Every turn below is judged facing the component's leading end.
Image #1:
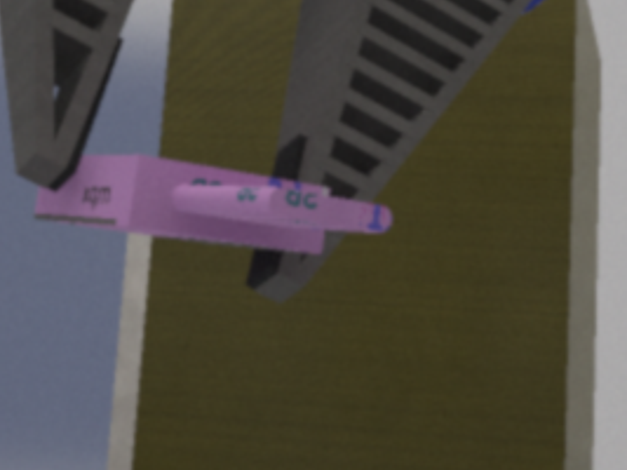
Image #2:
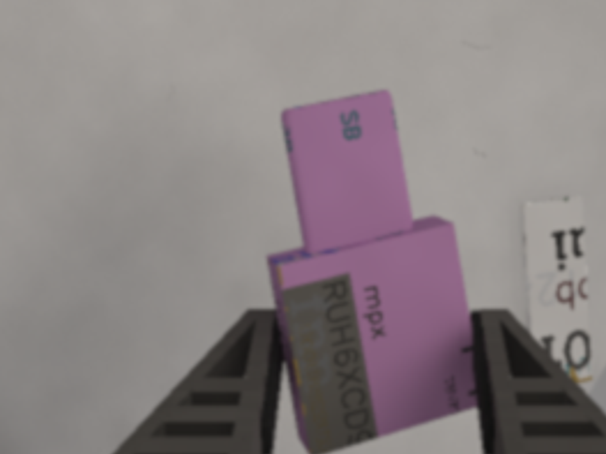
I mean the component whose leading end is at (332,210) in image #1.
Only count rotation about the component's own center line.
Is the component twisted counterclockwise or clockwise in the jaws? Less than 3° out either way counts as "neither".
Counterclockwise
